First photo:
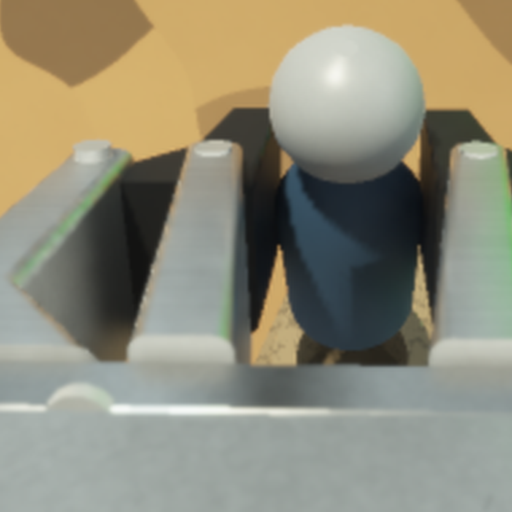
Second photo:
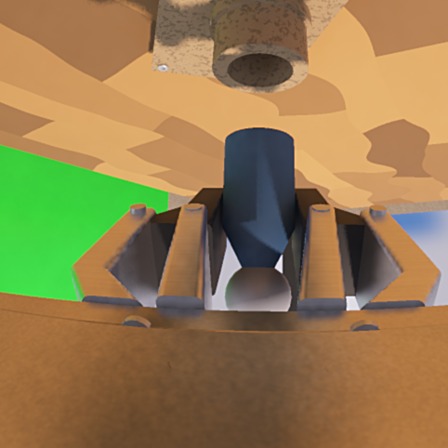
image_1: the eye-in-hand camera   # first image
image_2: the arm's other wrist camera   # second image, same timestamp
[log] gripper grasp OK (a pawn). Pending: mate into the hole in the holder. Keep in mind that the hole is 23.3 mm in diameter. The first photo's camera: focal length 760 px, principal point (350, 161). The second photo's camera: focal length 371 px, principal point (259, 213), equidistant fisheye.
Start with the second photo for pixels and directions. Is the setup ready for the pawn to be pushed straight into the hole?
Yes. It's lined up and straight, so slide it straight in.

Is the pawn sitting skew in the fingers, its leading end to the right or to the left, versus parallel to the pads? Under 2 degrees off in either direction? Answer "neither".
neither
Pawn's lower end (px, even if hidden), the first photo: (350, 293)
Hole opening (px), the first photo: (352, 355)
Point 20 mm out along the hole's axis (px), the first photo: (351, 310)
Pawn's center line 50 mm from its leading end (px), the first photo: (347, 104)
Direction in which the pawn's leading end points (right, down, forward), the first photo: [0.01, 0.63, 0.78]
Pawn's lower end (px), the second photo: (259, 140)
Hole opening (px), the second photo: (260, 71)
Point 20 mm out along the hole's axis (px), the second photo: (259, 122)
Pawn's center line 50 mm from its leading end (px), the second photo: (257, 296)
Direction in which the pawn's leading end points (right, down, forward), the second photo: [0.01, -0.99, 0.17]
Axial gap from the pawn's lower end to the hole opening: 26.4 mm
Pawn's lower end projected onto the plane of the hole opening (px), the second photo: (260, 71)
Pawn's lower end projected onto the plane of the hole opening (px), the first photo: (352, 355)
